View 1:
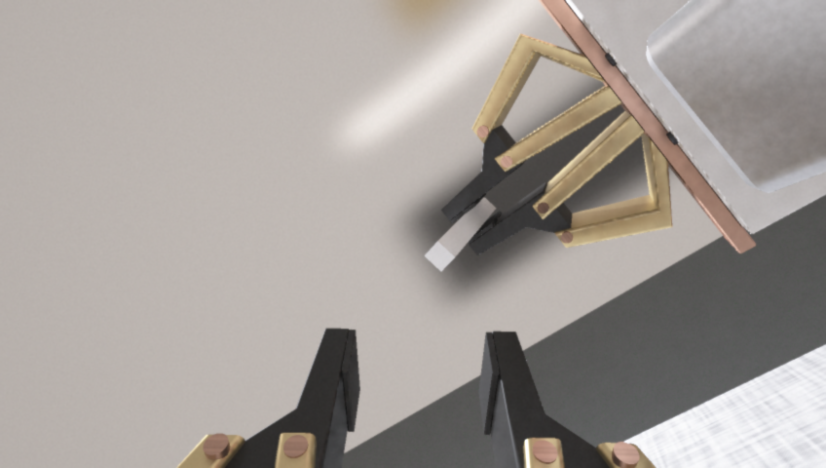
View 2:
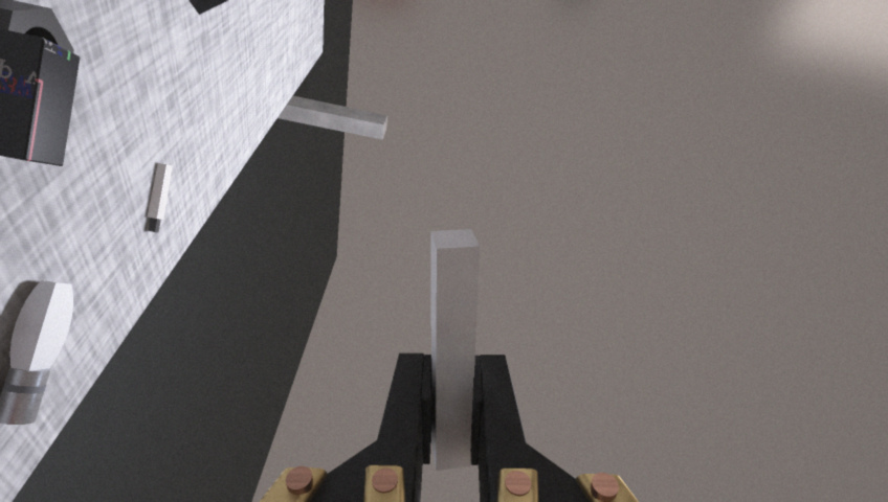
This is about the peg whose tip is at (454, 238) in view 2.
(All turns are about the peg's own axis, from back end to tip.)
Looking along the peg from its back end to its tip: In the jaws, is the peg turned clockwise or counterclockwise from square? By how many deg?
10 deg clockwise
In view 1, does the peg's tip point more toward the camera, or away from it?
Toward
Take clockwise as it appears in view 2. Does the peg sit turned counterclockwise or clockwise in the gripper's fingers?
Counterclockwise
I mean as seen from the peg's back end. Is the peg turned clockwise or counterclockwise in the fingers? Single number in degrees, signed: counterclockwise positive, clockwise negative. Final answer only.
-10
